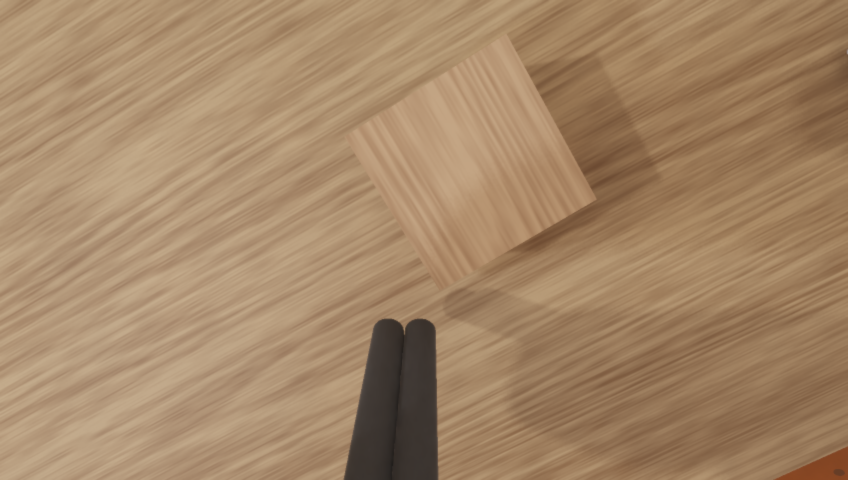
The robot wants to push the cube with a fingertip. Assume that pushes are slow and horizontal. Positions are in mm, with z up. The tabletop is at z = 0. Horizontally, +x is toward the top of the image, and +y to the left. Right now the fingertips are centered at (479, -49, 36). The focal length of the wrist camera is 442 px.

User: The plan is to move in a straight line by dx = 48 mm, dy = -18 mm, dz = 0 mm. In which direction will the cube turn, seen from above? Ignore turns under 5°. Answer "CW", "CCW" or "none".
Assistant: CCW

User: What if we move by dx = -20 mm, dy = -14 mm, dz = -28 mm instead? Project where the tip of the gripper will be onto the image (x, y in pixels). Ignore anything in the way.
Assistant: (438, 350)

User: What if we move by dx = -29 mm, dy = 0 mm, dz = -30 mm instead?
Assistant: (408, 366)

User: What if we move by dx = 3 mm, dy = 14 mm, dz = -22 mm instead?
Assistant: (375, 306)

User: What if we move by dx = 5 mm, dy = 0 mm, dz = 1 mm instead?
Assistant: (404, 319)

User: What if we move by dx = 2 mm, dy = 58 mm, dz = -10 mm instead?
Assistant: (265, 316)

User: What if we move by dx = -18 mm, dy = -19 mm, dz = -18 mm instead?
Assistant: (450, 355)
